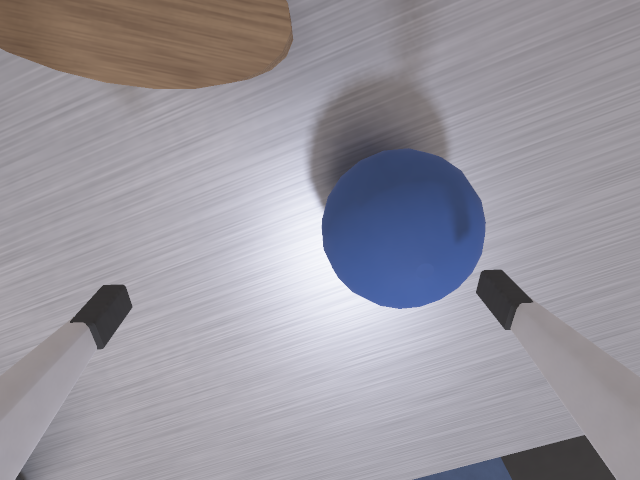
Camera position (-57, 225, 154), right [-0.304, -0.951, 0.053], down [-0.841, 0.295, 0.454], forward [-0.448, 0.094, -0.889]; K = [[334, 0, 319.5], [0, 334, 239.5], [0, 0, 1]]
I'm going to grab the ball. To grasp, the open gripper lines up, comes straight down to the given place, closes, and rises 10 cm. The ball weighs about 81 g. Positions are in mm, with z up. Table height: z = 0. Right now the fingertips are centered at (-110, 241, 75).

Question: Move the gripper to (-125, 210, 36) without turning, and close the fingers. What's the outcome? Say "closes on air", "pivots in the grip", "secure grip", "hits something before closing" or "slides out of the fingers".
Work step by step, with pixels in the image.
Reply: Open fingertips: (267, 242) and (511, 234)
Their height above the table: 36 mm
Way in: clear.
The fingers overlap it by 28 mm from their tips.
Width at the pads: 62 mm
Once gripped, the pads press on it about 10° from head-on.
Weight: about 81 g
Center of mass: (399, 229), 2 mm horizontally from the middle of where it's gripped
The pads can hold that.
Answer: secure grip
